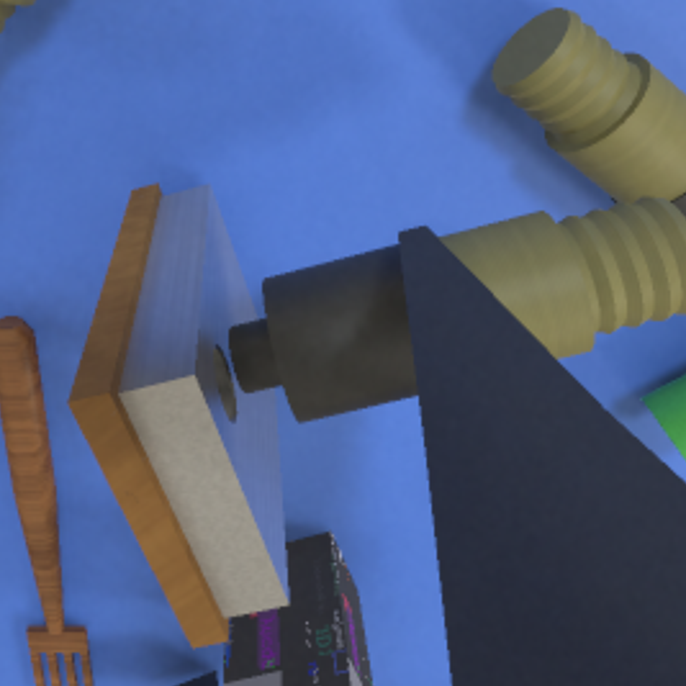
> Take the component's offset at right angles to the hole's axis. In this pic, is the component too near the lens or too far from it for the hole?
Too far
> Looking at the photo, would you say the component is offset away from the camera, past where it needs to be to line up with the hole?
Yes
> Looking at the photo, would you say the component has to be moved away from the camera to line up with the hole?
No
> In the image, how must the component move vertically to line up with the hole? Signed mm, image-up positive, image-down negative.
-3 mm
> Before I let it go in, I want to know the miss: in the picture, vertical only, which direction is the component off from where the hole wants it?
Up
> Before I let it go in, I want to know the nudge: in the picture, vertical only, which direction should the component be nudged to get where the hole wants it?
Down
